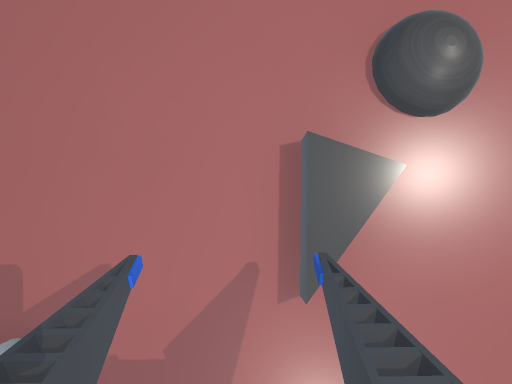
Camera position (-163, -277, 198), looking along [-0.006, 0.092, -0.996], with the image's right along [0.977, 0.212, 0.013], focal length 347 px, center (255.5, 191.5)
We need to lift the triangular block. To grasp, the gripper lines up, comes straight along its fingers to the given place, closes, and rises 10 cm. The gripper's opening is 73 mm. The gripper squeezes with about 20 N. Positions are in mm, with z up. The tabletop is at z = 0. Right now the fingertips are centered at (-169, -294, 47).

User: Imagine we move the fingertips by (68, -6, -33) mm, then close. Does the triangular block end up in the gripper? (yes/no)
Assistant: yes
